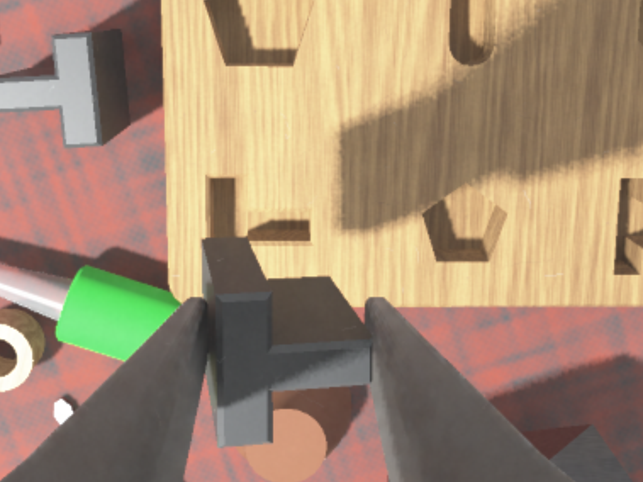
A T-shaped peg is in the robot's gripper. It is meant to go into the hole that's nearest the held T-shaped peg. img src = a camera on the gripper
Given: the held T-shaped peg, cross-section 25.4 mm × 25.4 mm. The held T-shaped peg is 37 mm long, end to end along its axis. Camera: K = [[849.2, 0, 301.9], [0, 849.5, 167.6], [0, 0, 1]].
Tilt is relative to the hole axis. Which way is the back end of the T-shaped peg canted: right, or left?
It's canted right.

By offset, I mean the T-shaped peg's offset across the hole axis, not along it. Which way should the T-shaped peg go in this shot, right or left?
It should go left.

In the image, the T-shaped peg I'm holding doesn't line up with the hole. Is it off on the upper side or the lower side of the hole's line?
lower

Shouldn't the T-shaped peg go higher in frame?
Yes
